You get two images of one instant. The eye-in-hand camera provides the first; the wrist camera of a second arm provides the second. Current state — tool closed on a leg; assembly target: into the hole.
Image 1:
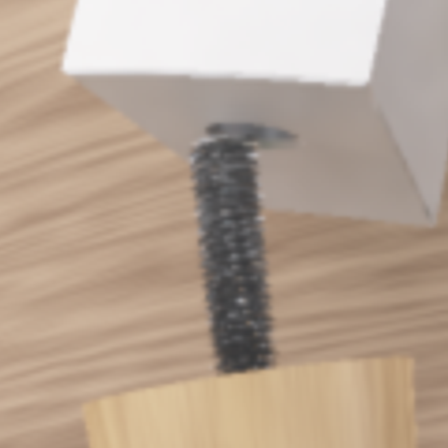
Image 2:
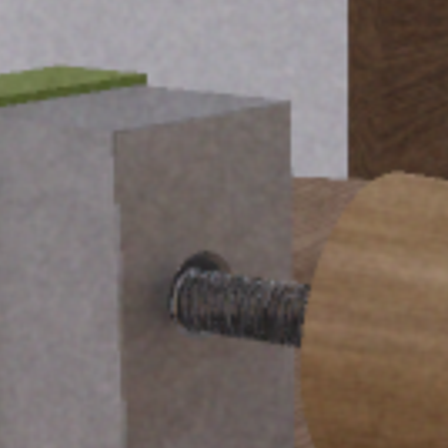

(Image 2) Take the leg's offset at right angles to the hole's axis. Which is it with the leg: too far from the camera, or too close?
Too close to the camera, 2.5 mm.
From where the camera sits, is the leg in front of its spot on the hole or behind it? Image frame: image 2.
in front
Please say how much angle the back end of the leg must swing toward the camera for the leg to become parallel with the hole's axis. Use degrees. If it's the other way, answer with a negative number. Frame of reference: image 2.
+15
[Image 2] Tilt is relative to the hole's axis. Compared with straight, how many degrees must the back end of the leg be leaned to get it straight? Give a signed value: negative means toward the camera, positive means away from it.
-15°
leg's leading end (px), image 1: (223, 142)
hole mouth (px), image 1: (254, 136)
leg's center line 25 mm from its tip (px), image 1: (252, 431)
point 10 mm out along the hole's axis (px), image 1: (233, 250)
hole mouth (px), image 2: (202, 295)
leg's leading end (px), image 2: (188, 299)
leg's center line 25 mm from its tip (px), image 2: (422, 334)
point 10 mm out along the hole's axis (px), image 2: (275, 309)
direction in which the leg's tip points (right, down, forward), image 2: [-0.79, -0.21, 0.58]
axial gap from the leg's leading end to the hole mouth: 0.8 mm
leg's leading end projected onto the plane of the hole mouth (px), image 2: (182, 297)
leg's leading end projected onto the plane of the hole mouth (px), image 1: (224, 134)
